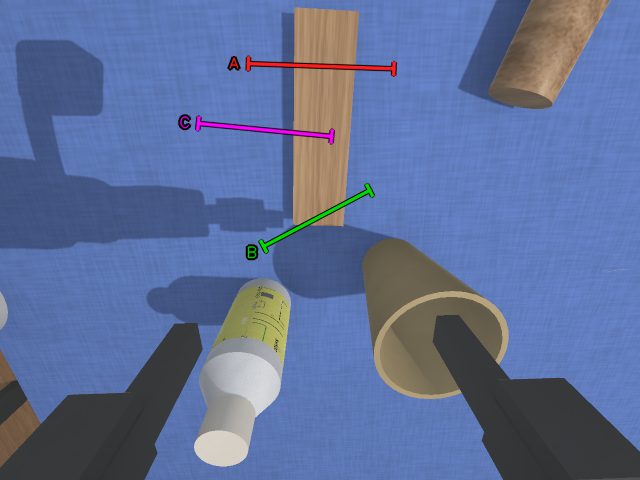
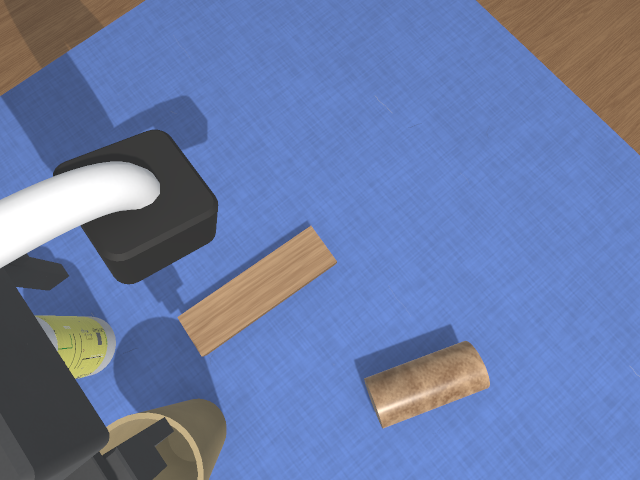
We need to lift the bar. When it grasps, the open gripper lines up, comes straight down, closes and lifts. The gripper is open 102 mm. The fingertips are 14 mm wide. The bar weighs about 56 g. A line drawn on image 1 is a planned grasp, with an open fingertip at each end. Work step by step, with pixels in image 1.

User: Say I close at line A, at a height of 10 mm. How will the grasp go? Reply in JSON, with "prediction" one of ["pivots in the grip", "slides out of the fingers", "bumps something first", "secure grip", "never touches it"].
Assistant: Open fingertips: (248, 63) and (393, 68)
Way in: clear.
The fingers overlap it by 5 mm from their tips.
Width at the pads: 40 mm
Once gripped, the pads press on it head-on.
Weight: about 56 g
Center of mass: (321, 130), 42 mm horizontally from the middle of where it's gripped
The pads can hold that.
Answer: {"prediction": "secure grip"}
